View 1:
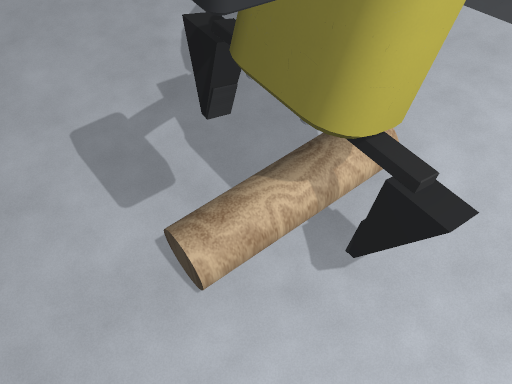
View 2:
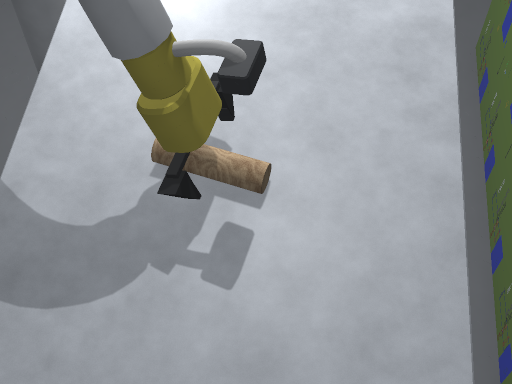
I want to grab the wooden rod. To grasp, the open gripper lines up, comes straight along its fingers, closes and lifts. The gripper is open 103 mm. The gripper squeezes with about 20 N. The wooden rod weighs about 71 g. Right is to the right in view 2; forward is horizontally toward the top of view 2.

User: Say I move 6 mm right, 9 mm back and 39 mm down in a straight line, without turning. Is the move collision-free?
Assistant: No
